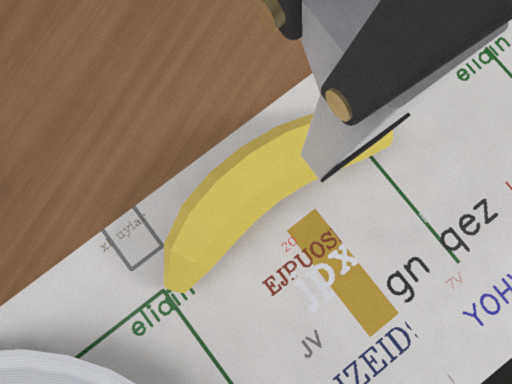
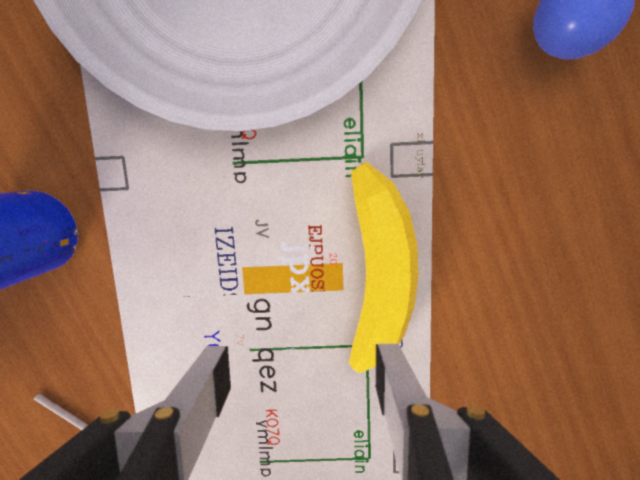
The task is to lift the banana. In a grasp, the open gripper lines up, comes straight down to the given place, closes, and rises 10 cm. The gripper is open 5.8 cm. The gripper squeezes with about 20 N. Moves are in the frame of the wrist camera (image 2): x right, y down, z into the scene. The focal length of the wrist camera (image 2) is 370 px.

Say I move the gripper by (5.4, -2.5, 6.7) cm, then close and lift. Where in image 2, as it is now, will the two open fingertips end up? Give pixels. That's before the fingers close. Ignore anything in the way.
(351, 283) and (451, 281)

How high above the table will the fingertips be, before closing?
3.6 cm

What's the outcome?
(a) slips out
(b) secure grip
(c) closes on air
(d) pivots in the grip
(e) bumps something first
c
